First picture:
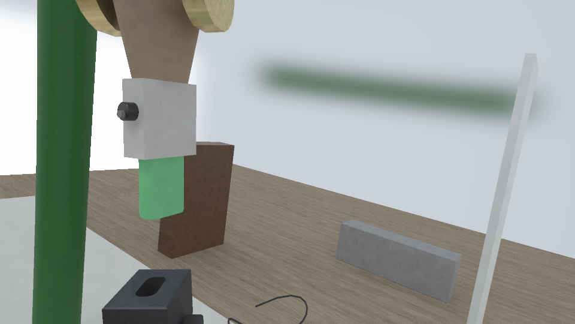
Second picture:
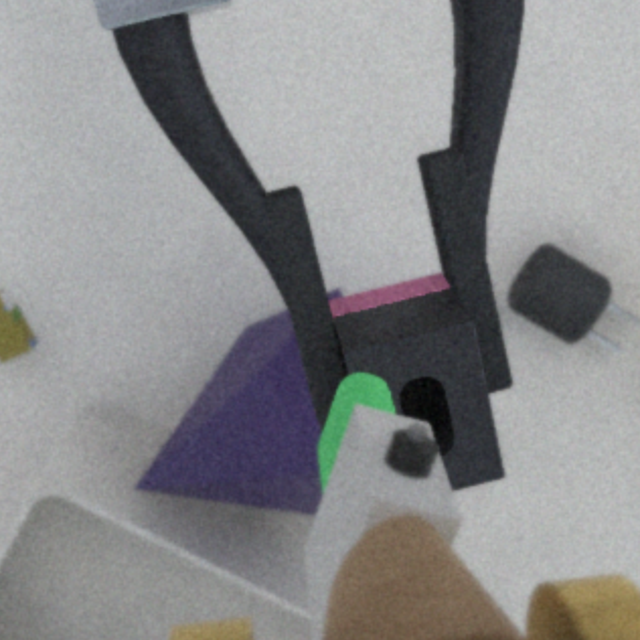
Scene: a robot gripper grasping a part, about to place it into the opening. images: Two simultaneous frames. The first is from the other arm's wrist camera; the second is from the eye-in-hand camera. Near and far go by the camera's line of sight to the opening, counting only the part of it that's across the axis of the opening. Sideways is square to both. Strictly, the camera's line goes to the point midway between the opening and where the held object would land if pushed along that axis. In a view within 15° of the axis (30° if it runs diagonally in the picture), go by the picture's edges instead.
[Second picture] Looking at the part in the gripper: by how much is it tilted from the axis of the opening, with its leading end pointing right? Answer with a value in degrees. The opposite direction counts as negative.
2

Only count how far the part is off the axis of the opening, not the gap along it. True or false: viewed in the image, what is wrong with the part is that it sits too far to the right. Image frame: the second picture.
False

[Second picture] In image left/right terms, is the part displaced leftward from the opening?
Yes

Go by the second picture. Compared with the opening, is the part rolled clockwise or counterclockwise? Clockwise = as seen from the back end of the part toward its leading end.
Clockwise

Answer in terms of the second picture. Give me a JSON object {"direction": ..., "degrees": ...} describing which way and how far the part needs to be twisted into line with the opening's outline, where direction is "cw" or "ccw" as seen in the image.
{"direction": "ccw", "degrees": 31}

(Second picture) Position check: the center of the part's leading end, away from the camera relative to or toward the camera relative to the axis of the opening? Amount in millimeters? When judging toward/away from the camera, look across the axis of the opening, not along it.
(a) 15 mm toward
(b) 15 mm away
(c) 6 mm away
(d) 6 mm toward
a

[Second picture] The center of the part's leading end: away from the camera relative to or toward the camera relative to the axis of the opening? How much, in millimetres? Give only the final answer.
15 mm toward

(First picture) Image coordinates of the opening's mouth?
(151, 286)

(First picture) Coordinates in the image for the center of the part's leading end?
(162, 213)

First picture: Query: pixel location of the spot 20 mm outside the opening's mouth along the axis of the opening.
(147, 221)

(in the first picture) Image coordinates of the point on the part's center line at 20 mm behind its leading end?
(161, 133)

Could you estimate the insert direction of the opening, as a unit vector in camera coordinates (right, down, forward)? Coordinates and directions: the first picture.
[0.00, 0.99, 0.15]

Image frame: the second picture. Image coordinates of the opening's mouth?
(427, 418)

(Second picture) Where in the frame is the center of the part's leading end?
(353, 420)

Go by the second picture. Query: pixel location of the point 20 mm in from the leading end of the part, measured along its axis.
(371, 516)

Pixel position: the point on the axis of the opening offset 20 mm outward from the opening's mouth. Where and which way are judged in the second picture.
(457, 487)

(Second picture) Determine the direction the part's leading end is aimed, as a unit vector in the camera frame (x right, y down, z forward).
[-0.09, -0.30, 0.95]

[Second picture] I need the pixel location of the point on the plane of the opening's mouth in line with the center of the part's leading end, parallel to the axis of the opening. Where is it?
(329, 337)

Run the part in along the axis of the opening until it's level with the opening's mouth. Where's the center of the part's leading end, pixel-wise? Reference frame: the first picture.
(168, 313)

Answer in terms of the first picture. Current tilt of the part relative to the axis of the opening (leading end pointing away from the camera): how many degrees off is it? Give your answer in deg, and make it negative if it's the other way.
-1

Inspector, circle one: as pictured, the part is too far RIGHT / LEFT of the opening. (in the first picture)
Right

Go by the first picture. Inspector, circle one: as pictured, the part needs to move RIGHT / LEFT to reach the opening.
Left

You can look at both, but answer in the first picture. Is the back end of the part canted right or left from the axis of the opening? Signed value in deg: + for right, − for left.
2
